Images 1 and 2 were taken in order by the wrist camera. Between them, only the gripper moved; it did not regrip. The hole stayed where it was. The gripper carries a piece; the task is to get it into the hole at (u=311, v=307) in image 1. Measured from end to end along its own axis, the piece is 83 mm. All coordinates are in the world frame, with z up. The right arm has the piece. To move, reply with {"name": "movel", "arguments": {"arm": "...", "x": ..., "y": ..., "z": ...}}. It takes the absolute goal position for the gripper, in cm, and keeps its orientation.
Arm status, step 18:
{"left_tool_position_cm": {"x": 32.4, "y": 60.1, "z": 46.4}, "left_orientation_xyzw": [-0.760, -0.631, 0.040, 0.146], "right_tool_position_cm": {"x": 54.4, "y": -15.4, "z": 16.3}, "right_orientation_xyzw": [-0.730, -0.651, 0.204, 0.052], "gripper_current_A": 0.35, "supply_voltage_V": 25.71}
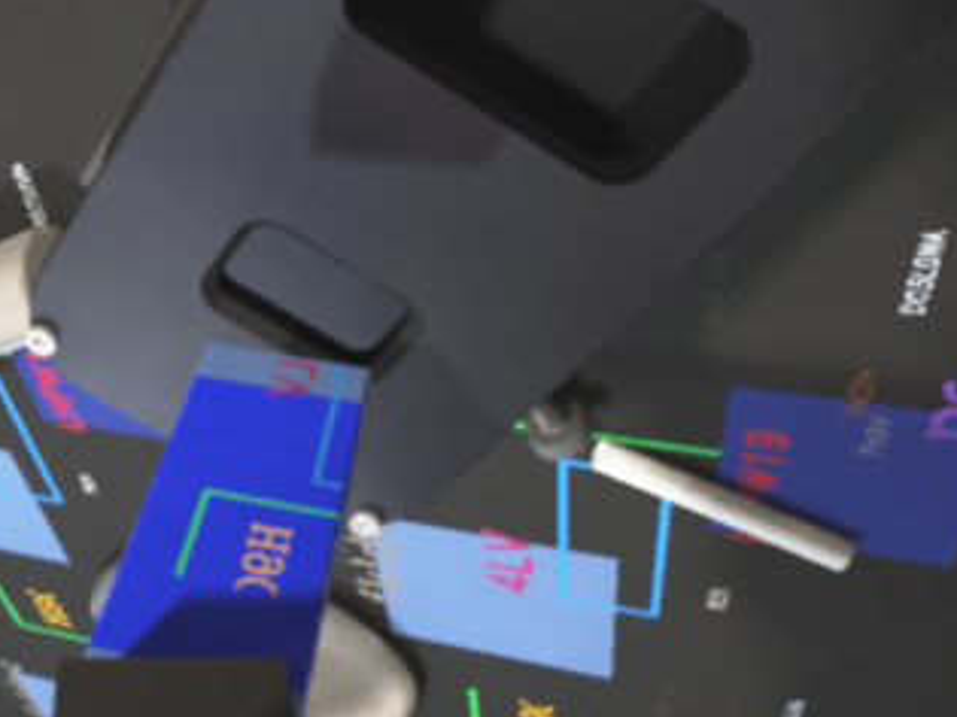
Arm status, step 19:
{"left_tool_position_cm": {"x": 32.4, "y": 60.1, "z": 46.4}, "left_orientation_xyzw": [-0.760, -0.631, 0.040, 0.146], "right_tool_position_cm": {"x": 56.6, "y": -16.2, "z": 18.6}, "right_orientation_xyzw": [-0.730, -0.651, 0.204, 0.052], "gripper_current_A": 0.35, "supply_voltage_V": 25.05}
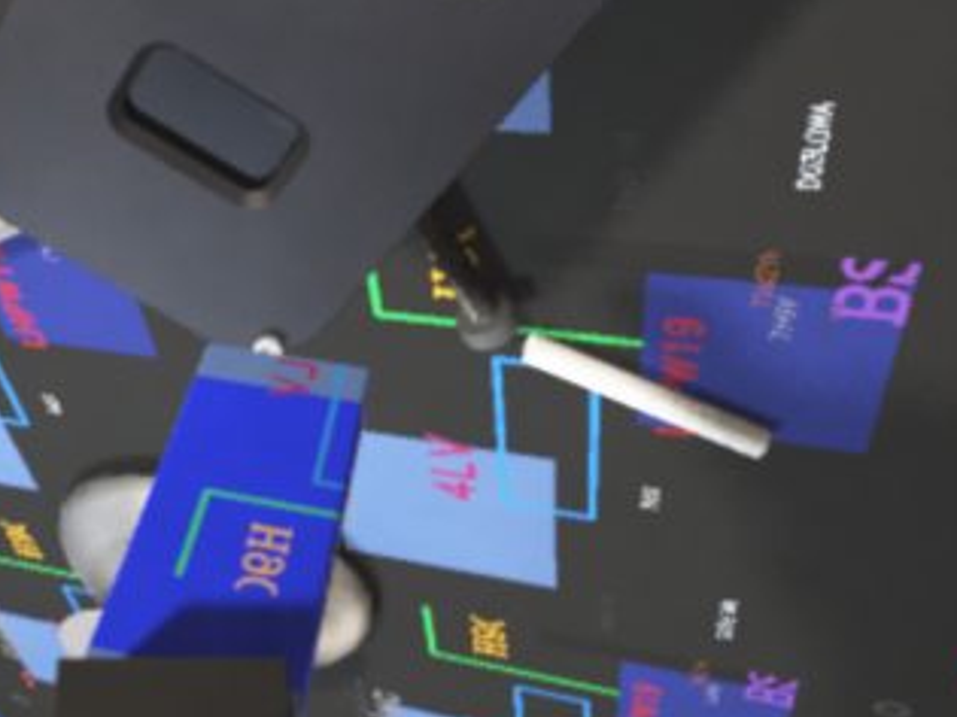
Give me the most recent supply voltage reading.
25.05 V
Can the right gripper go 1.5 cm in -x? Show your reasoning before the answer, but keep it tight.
Now at {"x": 56.6, "y": -16.2, "z": 18.6}
Move by {"x": -1.5, "y": 0.0, "z": 0.0}
x: 56.6 - 1.5 = 55.1
y: -16.2 + 0.0 = -16.2
z: 18.6 + 0.0 = 18.6
Final answer: {"name": "movel", "arguments": {"arm": "right", "x": 55.1, "y": -16.2, "z": 18.6}}
